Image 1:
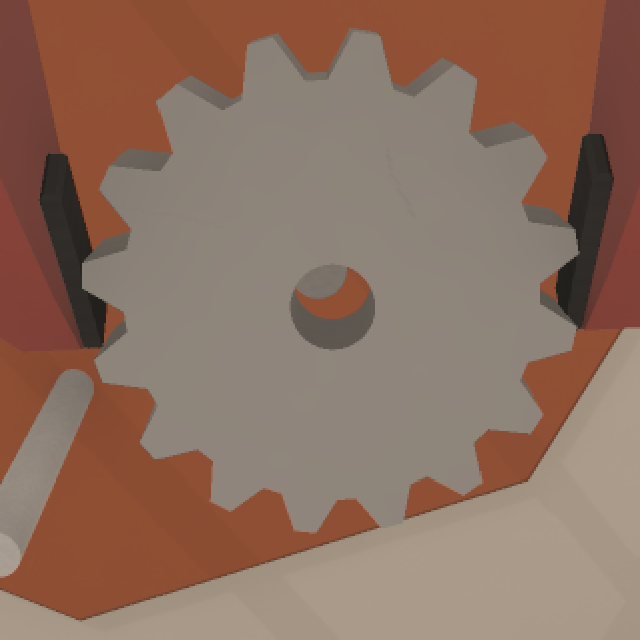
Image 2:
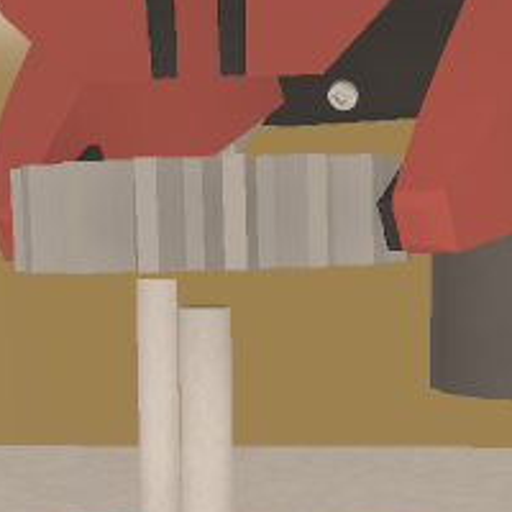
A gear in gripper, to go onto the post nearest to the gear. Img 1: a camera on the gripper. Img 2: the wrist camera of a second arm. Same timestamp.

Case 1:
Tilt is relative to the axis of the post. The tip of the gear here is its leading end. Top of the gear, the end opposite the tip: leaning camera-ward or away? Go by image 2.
Away

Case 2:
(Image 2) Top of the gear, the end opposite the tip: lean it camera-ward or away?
Camera-ward

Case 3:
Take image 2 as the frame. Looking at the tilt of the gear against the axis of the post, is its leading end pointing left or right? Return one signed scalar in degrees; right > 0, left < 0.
1.1

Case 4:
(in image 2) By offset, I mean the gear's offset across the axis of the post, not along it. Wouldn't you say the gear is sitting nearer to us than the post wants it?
Yes

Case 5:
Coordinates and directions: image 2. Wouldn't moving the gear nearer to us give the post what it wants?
No

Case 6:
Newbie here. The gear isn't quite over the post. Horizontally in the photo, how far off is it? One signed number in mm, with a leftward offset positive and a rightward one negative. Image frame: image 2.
-1.1 mm

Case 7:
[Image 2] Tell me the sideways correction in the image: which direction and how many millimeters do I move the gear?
Left, 1.1 mm
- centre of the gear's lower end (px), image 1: (331, 280)
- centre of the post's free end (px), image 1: (317, 269)
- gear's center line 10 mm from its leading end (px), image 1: (332, 302)
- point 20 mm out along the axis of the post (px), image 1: (324, 318)
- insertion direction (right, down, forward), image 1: [-0.06, -0.48, 0.88]
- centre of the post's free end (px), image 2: (204, 306)
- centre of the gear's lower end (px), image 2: (213, 265)
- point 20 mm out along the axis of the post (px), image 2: (202, 138)
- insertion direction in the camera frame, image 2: [0.01, 0.99, 0.15]
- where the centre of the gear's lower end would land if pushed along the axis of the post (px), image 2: (213, 307)
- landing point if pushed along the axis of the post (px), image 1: (329, 269)

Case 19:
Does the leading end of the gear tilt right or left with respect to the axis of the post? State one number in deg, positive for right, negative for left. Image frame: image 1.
1.9

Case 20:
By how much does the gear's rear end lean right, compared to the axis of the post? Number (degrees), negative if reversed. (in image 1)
-1.9
